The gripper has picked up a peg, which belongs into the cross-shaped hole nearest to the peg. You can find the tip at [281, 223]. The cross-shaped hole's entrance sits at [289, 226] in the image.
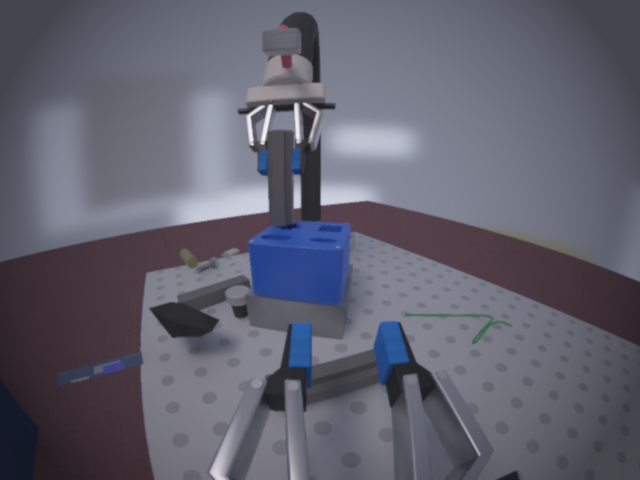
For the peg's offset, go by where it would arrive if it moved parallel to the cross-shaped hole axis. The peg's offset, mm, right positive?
-9.3 mm
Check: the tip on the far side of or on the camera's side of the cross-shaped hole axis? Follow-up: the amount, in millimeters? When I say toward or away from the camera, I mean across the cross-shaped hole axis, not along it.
Can't tell exactly from this view: somewhere between 1.0 mm to the camera's side and 20.0 mm to the far side. A closer look or another angle would help.
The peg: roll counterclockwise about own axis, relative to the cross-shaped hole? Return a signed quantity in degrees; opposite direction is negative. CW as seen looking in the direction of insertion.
8
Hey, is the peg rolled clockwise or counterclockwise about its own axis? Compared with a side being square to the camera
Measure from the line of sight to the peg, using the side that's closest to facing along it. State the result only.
clockwise
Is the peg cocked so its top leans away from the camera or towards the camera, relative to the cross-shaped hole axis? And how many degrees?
0°
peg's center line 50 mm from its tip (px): [280, 184]
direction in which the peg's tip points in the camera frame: [-0.01, 0.95, 0.31]
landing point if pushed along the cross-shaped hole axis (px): [281, 225]
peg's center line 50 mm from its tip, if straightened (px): [280, 184]
